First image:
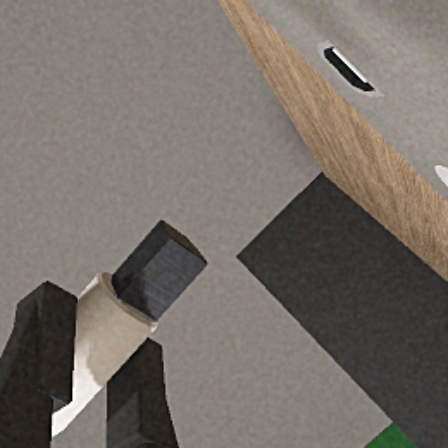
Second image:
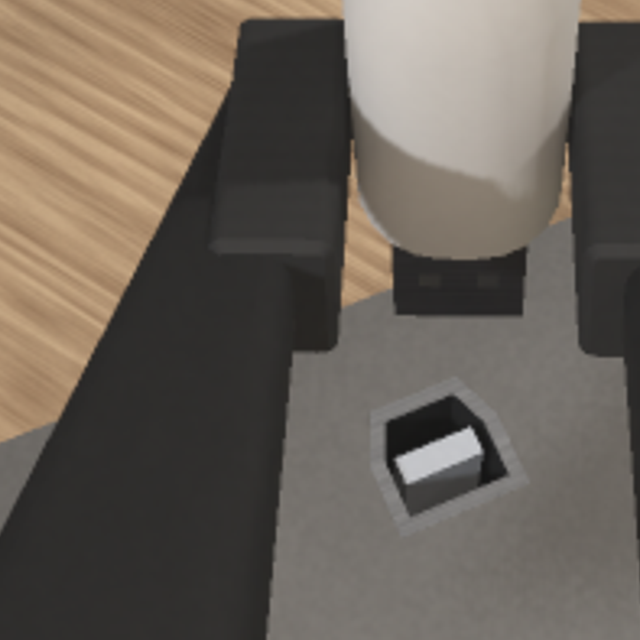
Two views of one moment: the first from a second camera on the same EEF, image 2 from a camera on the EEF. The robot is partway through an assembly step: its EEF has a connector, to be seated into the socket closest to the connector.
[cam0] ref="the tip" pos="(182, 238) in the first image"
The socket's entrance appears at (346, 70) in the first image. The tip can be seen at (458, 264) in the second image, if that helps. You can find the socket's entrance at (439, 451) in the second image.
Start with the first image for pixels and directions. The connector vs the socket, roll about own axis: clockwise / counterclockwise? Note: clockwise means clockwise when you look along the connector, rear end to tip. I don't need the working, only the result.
Clockwise
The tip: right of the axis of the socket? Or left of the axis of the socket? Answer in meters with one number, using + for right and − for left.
0.0000
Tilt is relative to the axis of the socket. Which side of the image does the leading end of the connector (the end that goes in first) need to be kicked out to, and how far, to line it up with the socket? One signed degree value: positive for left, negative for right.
-3°
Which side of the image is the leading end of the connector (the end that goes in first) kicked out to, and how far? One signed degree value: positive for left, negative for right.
3°
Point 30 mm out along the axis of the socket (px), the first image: (194, 225)
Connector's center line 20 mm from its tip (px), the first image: (97, 334)
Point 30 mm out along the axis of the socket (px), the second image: (457, 283)
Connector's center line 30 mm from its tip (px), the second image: (461, 22)
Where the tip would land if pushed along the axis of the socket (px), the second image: (438, 450)
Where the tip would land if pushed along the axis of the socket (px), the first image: (346, 70)
